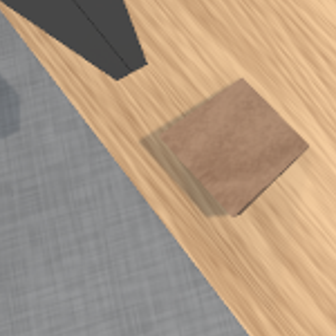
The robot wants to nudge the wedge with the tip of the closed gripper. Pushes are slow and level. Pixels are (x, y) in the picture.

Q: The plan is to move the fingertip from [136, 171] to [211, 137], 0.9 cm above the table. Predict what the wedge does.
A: It slides, and turns clockwise by about 35° (seen from above).
